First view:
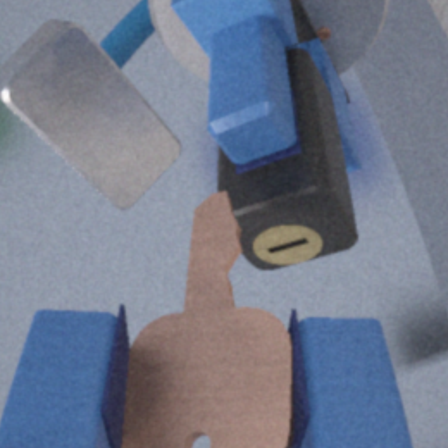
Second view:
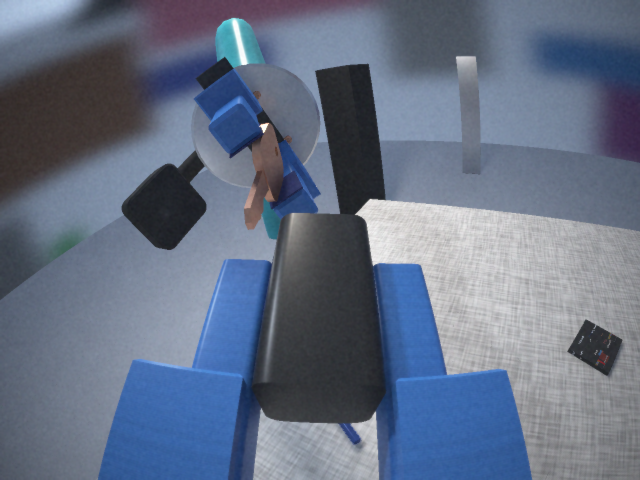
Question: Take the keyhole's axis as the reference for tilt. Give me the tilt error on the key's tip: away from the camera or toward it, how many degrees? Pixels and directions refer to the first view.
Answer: Toward the camera, 2°
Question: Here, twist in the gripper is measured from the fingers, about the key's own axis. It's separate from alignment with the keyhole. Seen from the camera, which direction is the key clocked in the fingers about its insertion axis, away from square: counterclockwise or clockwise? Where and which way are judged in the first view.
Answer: counterclockwise
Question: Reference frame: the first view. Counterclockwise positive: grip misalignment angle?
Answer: +21°
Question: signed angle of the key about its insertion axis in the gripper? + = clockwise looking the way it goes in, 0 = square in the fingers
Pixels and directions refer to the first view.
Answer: -21°
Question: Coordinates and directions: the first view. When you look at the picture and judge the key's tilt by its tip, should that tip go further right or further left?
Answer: The tip should go further left.
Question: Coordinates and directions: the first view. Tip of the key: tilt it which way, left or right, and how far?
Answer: 3° to the left
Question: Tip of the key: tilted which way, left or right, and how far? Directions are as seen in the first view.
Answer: 3° to the right
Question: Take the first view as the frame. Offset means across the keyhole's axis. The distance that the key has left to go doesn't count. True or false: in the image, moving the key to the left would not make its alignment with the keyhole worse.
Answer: False
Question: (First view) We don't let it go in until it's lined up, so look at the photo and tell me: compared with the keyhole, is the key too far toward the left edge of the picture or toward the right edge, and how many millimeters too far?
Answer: Toward the left edge, 12.7 mm
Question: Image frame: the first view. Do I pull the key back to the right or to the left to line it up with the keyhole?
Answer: right
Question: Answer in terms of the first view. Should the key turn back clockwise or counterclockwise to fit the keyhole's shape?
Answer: counterclockwise
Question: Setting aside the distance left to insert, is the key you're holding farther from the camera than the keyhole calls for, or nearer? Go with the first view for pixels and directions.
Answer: Nearer
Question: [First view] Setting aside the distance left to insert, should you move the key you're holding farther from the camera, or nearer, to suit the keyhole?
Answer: Farther
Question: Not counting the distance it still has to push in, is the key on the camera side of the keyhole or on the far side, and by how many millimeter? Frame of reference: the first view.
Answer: On the camera side, 21.9 mm.
